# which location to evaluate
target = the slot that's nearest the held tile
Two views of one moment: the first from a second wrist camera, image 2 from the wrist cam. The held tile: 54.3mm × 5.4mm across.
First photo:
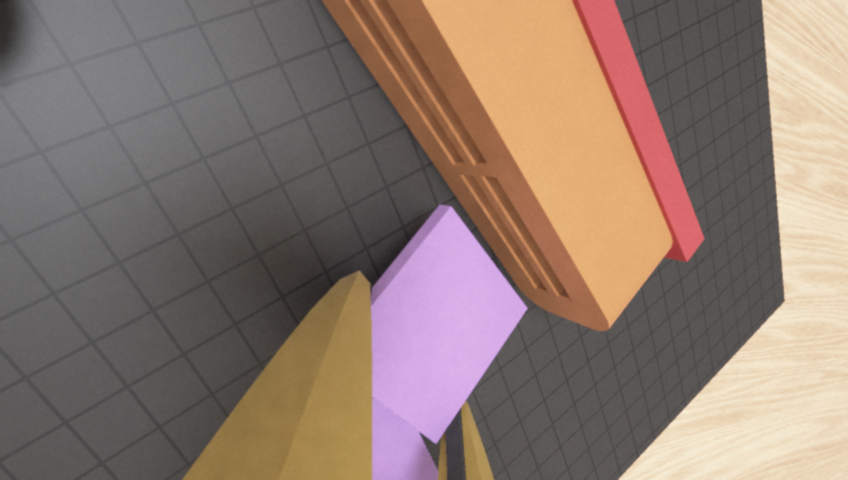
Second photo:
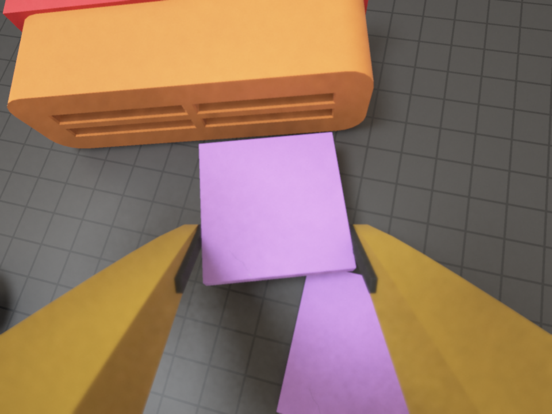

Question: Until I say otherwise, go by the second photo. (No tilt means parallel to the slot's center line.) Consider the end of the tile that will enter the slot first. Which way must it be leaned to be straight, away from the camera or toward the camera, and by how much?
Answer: Toward the camera, 4°
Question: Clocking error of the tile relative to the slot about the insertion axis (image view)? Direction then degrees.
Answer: CW 5 deg
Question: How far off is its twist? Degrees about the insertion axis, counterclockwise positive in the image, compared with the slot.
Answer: -5
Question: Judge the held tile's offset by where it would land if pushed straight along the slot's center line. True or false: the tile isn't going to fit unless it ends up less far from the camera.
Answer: False
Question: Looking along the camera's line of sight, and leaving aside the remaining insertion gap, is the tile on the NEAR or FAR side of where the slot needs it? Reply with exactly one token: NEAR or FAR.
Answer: NEAR
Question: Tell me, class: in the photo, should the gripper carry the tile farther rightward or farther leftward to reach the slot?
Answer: It should carry it farther rightward.
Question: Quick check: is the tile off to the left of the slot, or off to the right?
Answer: It's off to the left.
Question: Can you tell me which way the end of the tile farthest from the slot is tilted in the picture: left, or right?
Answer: Right
